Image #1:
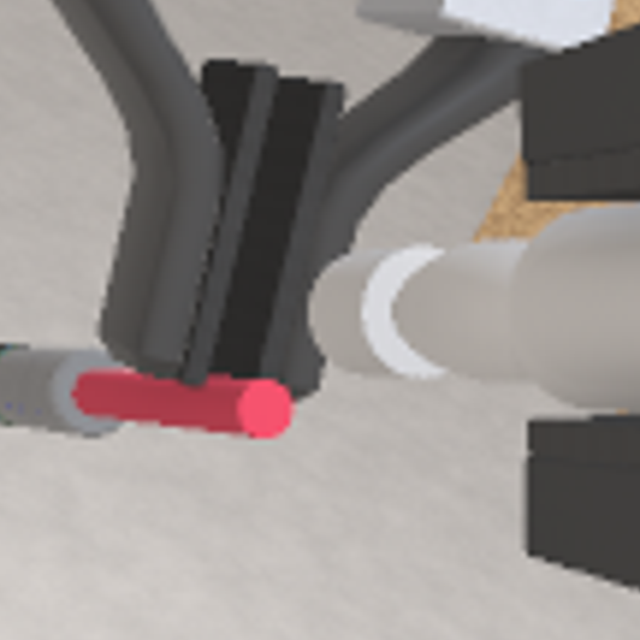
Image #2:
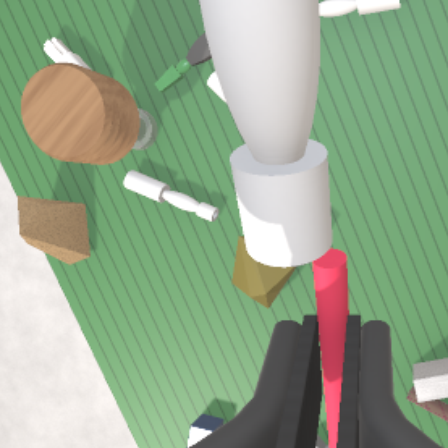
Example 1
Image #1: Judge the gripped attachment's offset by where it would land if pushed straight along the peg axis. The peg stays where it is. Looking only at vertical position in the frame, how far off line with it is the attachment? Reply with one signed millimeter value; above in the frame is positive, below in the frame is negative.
+8.7 mm
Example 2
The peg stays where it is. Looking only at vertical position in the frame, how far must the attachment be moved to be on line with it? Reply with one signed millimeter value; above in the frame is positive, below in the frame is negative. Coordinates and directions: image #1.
-8.7 mm
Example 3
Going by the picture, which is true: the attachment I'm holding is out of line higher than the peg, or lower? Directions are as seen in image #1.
higher
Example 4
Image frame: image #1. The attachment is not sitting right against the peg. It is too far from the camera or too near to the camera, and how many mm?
Too far from the camera, by 5.2 mm.
